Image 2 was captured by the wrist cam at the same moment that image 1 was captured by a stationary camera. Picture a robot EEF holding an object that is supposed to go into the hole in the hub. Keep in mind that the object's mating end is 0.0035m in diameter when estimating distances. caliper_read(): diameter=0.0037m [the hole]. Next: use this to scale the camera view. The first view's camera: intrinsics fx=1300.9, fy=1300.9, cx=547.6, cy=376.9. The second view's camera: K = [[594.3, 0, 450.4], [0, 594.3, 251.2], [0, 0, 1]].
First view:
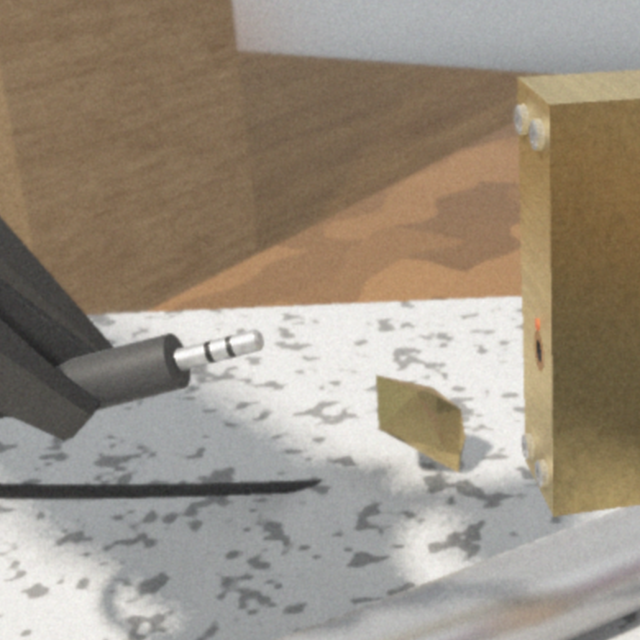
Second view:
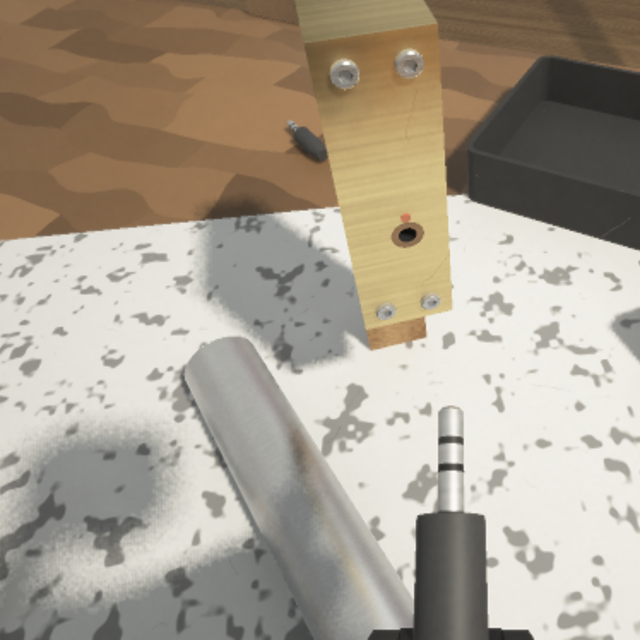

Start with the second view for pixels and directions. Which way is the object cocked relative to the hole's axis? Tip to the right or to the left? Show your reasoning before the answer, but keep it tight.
Tip at (450,408)
20 mm back along its center line: (450,569)
If it were straight, that would be at (495,553)
The difference has a component of 49.4 px to the left
At about 8.36 px/mm, that's 49.4 / 8.36 = 5.9 mm
Its tail end leans asin(5.9 / 20) = 17° that way, so its tip points to the right
So: Right

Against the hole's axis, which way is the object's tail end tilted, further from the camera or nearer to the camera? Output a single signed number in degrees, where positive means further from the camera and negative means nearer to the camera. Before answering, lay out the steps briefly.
If it were straight, the object would be seen about 60° from end-on
It's seen about 74° from end-on
Its tail end leans 74 - 60 = 14° further from the camera, so its tip points nearer to the camera
So: +14

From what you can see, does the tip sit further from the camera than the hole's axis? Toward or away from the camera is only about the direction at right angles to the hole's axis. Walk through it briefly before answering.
The second view: tip at (450,408), hole at (407,235)
The first view: tip at (261,339), hole at (539,351)
Let g be the gap along the axis, d the offset away from the second view's camera, and s the offset to the right in the second view
s ≈ -1.8 mm
In the second view it looks 25.0 mm out along the axis: 0.68 g + 0.73 d + 0.01 s = 25.0
In the first view it looks 42.4 mm out along the axis: 0.98 g + 0.06 d - 0.21 s = 42.4
Solving: g = 43.2 mm, d = -6.0 mm
So: No
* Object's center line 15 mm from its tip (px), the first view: (171,362)
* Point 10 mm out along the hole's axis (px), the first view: (478,357)
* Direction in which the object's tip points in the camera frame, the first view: [0.96, -0.24, -0.14]
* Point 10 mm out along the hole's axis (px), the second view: (418,269)
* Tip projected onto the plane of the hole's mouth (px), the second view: (391,215)
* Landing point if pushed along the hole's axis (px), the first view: (534,311)
